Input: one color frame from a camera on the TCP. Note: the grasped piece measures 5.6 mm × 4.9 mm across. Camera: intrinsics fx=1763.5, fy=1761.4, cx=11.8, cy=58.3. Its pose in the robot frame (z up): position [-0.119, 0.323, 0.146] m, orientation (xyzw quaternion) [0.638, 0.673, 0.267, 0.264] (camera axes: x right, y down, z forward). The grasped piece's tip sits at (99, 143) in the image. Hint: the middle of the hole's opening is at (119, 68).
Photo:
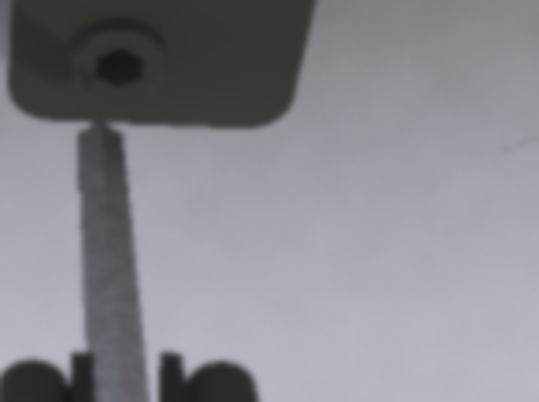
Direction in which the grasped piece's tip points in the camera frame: [0.01, -0.42, 0.91]
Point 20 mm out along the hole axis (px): (125, 209)
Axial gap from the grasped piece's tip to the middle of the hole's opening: 8.7 mm
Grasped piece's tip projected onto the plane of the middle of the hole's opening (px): (97, 85)
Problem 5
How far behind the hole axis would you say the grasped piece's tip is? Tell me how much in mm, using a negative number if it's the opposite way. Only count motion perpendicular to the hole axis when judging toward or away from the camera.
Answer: 2.5
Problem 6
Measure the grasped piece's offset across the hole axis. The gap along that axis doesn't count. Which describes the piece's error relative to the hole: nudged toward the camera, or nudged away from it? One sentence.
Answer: It's nudged away from the camera.
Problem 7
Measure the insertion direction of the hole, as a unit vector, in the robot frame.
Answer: [0.00, 0.00, -1.00]
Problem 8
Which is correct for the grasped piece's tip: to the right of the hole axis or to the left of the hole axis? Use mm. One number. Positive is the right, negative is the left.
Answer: -2.4
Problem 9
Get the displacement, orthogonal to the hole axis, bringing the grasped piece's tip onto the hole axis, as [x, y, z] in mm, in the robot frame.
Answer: [-2.7, 2.1, 0.0]
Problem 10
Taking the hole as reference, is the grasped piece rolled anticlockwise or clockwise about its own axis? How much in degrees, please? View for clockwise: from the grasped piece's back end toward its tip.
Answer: 3 degrees anticlockwise
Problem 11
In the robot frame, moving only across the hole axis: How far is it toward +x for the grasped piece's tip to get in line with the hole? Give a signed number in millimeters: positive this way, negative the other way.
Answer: -2.7
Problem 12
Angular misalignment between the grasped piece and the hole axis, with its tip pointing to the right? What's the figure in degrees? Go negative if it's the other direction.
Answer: -1
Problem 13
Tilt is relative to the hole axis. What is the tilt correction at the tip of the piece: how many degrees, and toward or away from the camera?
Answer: 19° toward the camera
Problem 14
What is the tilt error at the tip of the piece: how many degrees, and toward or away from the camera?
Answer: 19° away from the camera
